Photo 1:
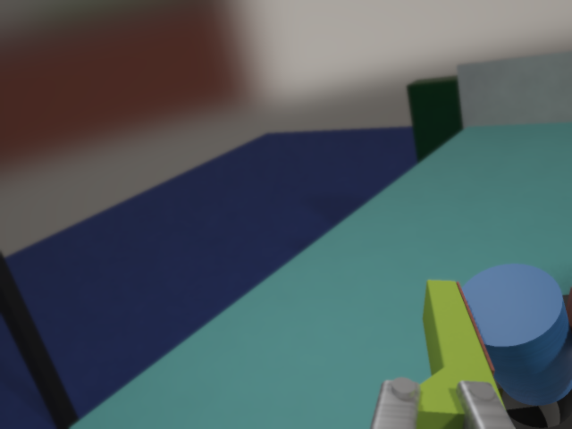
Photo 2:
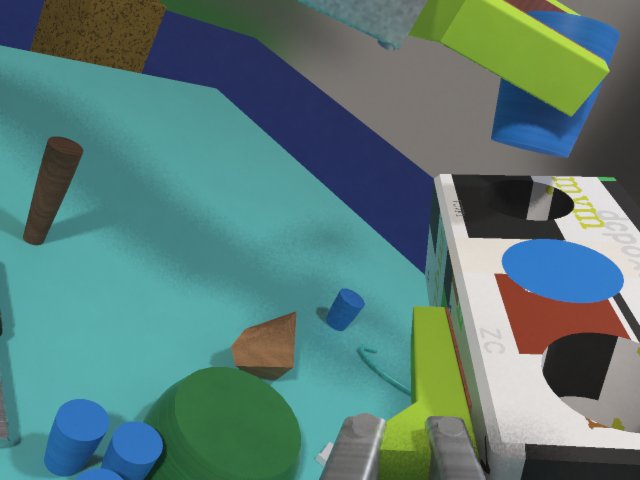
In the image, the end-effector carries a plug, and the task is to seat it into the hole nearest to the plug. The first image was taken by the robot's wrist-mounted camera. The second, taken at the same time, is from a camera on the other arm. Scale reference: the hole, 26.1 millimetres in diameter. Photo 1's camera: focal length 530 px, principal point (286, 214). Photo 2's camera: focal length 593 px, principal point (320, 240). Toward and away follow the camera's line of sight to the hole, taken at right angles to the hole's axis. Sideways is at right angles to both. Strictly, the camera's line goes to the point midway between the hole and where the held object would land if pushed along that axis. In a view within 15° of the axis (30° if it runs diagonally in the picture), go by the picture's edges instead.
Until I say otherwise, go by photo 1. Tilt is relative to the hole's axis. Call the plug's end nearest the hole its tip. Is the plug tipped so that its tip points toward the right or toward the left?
Its tip points toward the right.

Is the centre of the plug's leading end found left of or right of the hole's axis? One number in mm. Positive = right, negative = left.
-1

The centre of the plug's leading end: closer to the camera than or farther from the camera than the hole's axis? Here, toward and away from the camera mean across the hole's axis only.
closer

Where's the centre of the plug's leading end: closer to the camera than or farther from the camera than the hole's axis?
closer
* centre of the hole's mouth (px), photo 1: (531, 386)
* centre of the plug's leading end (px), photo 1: (535, 372)
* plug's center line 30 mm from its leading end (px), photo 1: (509, 310)
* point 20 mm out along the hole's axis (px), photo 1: (547, 359)
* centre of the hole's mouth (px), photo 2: (526, 198)
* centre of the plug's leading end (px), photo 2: (528, 148)
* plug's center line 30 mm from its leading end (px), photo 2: (562, 40)
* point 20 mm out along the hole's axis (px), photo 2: (538, 133)
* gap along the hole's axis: 15 mm
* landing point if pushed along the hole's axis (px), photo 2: (520, 194)
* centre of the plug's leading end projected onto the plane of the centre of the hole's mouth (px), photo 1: (524, 391)
